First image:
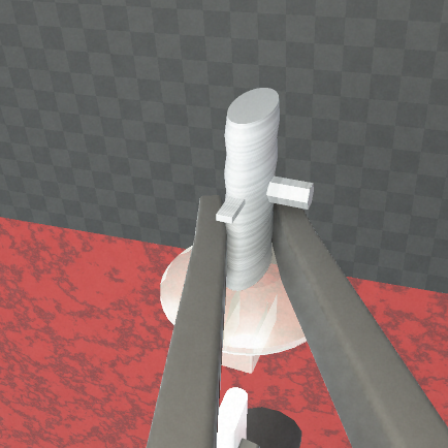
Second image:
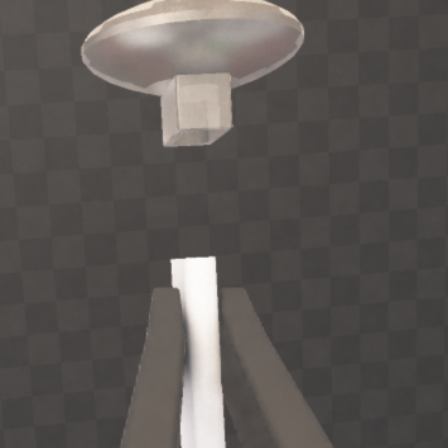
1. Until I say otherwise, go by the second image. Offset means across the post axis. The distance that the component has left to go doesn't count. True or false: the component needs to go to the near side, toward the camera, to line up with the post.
True
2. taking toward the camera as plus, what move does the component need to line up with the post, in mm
+4.3 mm
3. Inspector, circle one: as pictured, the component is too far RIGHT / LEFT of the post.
Right
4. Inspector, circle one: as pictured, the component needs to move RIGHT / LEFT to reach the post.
Left
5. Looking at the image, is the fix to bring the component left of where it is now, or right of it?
The fix is to bring it left.
